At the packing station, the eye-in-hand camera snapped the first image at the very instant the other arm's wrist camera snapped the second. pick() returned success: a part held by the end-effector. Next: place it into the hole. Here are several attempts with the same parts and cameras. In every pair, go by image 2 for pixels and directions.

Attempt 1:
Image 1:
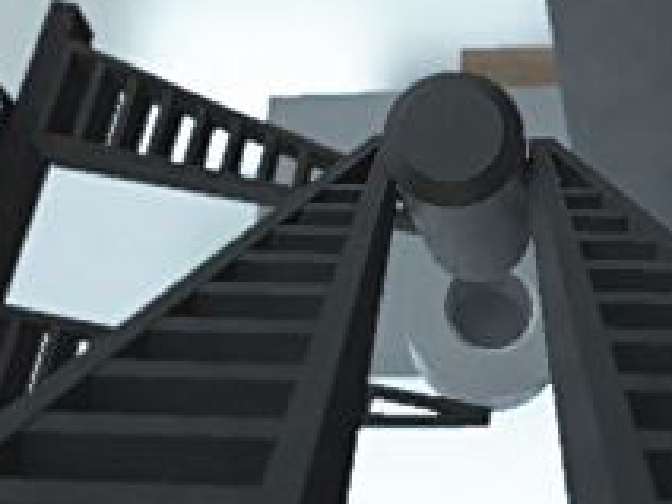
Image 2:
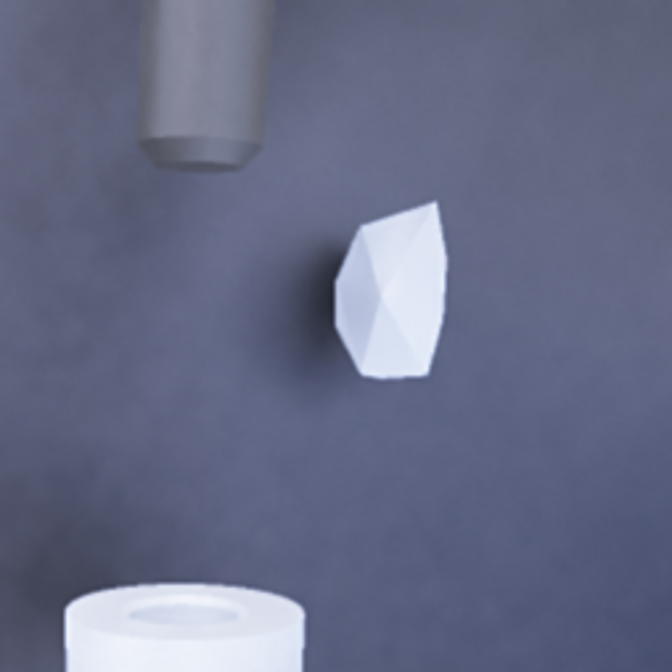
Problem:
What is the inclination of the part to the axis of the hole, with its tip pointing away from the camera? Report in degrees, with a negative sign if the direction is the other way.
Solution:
4.1
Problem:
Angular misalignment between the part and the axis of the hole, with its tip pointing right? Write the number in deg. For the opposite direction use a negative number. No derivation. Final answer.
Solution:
-2.9
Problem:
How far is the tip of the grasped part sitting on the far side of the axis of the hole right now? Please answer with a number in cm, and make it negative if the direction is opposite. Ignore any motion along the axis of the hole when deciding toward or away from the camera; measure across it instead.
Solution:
-0.29
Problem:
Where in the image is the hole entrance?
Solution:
(184, 609)

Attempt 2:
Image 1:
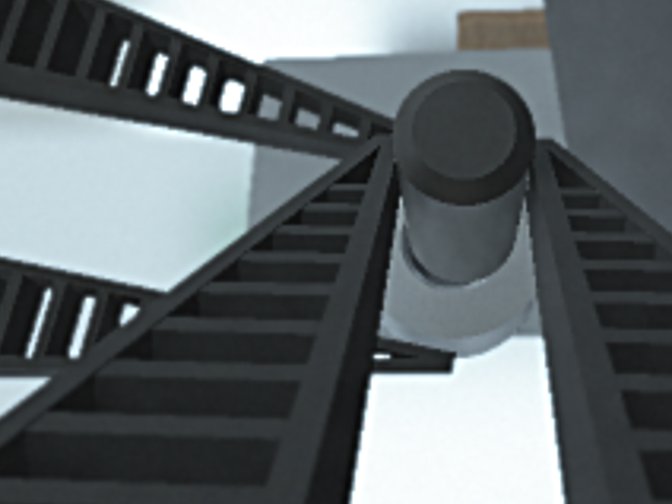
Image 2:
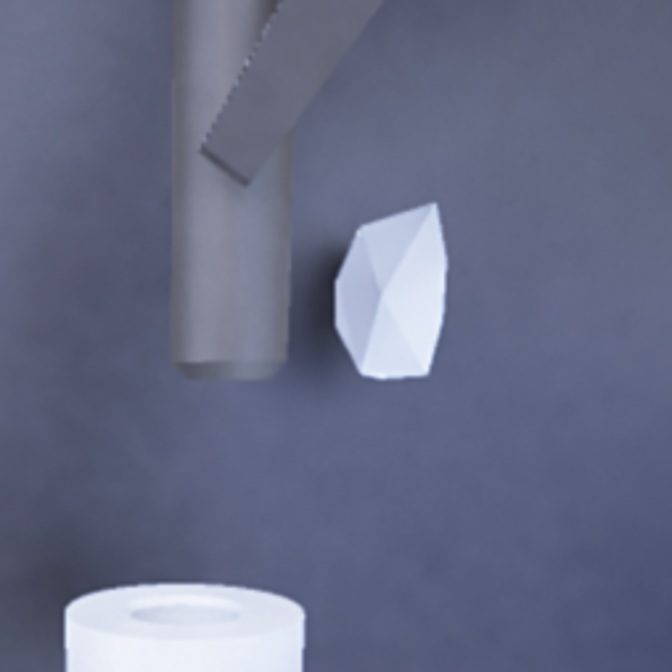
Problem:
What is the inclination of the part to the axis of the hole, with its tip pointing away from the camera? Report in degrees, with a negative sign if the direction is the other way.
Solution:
0.0
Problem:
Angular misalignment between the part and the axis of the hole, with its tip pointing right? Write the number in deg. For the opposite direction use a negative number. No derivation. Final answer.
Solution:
0.0
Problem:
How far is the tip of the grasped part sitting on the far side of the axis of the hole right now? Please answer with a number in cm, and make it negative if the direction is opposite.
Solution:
0.24
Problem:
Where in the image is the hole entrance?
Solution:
(184, 609)

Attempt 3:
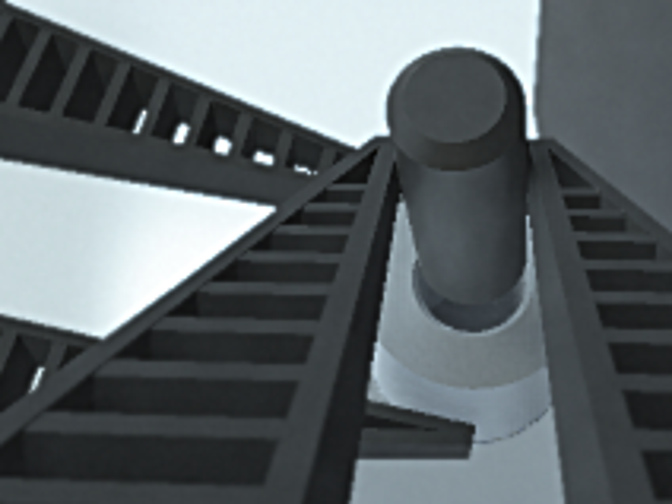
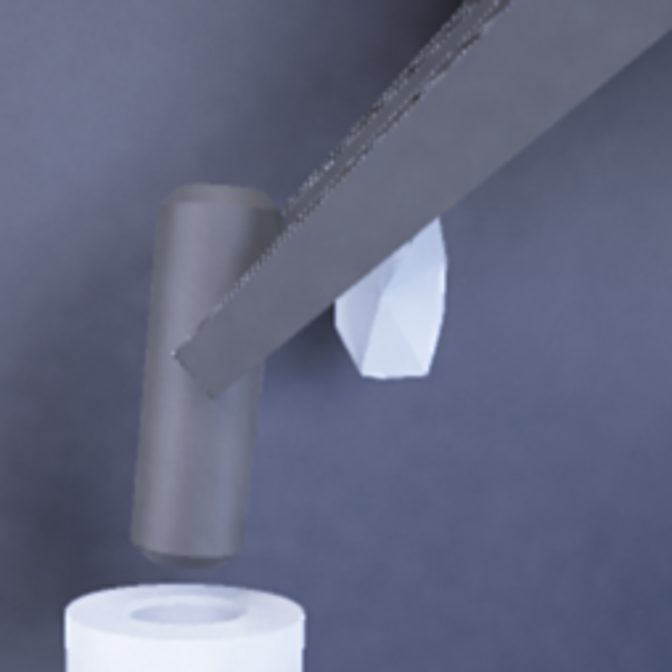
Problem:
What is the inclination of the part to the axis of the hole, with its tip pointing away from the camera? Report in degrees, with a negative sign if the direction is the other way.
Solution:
2.9
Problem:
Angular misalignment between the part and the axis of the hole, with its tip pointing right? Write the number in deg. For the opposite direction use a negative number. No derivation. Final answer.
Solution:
-5.0
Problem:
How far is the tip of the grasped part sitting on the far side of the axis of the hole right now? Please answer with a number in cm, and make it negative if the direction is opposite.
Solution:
0.00
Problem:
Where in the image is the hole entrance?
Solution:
(184, 609)

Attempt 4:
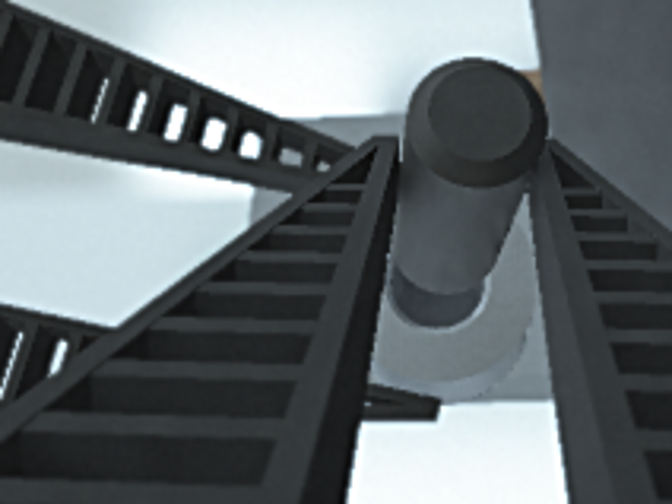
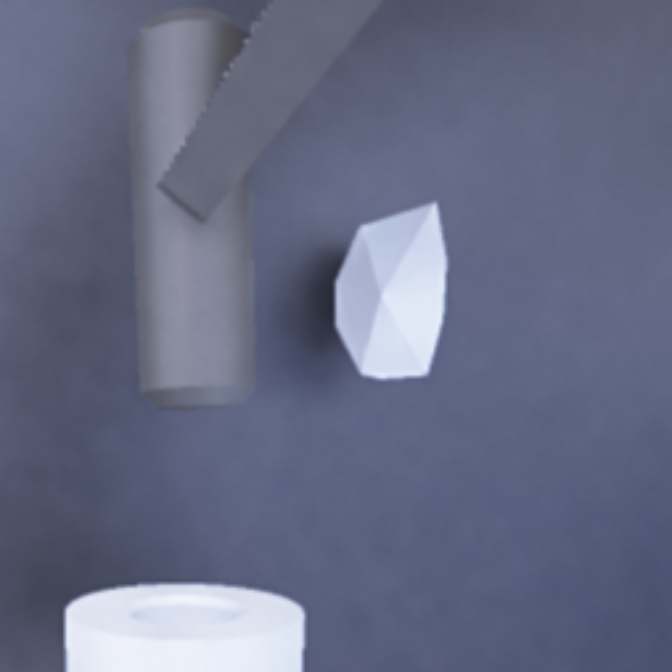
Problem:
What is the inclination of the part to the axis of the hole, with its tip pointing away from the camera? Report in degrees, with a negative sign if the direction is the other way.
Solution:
-4.8
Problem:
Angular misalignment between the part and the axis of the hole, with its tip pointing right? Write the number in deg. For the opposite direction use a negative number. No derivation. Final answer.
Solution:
2.6
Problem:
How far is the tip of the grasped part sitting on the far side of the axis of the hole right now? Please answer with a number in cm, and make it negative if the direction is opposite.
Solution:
0.15
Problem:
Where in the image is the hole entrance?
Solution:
(184, 609)

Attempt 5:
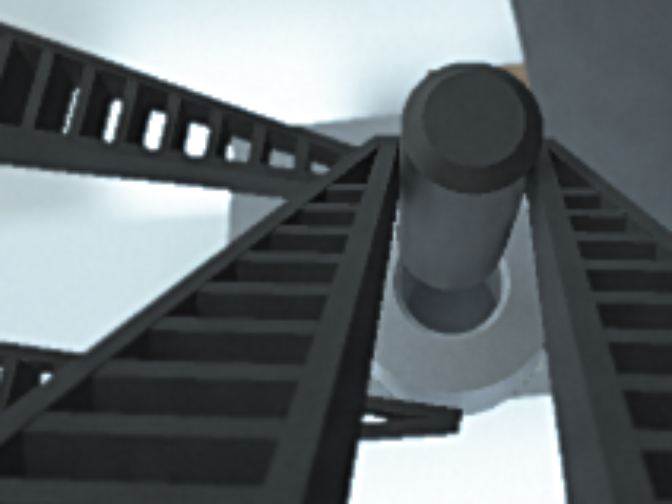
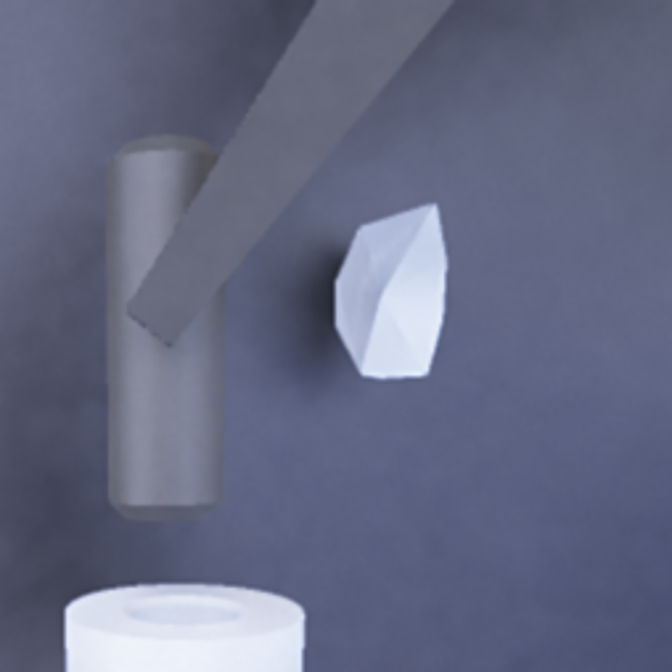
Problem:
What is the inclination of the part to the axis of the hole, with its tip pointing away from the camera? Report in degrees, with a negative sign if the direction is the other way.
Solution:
-3.3
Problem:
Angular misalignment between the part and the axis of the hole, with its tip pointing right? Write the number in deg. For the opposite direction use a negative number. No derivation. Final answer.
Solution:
0.3
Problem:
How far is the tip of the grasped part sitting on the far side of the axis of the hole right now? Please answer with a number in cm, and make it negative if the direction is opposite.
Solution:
-0.03
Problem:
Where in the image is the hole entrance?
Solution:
(184, 609)
